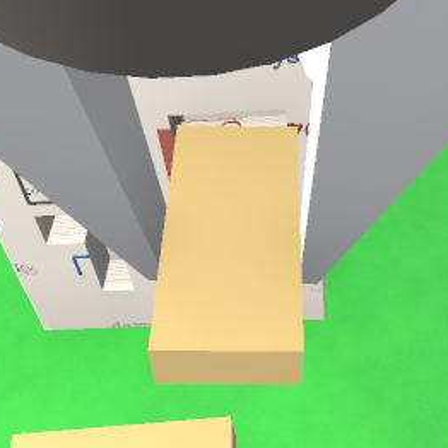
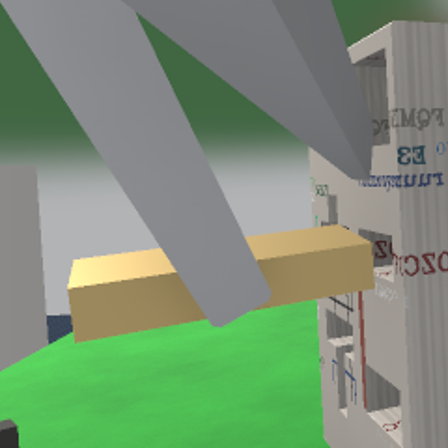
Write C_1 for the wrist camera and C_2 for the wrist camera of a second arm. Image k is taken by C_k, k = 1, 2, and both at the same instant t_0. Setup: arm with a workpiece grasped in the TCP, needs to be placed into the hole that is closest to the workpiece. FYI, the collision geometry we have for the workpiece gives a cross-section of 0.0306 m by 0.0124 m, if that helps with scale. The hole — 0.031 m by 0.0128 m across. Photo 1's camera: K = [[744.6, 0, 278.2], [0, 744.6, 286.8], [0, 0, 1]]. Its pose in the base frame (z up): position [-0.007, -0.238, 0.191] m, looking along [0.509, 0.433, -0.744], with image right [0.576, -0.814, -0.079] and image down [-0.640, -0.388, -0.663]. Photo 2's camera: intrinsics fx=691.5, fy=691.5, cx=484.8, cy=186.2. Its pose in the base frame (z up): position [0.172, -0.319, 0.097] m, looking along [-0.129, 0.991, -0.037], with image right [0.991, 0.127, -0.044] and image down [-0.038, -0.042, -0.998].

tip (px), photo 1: (237, 144)
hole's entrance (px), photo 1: (229, 132)
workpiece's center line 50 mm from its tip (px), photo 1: (230, 295)
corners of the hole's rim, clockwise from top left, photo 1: (167, 115), (285, 108), (288, 148), (176, 154)
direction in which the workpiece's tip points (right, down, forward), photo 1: [0.00, -0.78, 0.63]
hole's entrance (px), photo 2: (374, 253)
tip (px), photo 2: (355, 254)
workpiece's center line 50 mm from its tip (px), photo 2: (161, 284)
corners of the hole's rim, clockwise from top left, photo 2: (358, 228), (391, 235), (394, 282), (360, 269)
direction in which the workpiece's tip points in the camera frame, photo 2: [0.88, -0.11, 0.46]
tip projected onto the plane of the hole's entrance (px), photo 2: (377, 252)
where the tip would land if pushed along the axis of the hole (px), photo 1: (239, 129)

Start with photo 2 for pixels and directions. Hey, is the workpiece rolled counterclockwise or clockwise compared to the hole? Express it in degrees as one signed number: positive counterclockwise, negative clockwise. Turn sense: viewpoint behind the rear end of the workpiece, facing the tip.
-6

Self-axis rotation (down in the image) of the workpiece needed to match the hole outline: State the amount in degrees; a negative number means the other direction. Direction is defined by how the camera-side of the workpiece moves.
-6

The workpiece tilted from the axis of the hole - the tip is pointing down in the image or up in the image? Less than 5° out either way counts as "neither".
neither

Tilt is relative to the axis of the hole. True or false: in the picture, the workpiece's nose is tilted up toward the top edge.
True

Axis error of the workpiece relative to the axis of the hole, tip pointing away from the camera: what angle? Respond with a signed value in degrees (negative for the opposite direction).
0

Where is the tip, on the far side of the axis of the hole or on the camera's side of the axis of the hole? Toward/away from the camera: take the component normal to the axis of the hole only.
camera's side
